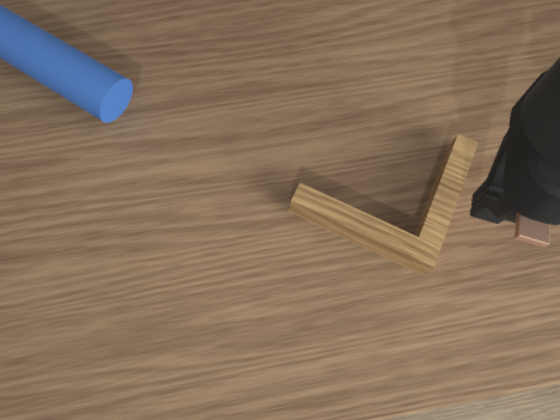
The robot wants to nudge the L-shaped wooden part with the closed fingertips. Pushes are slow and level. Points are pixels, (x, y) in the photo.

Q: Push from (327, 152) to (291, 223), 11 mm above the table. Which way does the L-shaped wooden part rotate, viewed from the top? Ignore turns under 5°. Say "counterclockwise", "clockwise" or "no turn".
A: counterclockwise
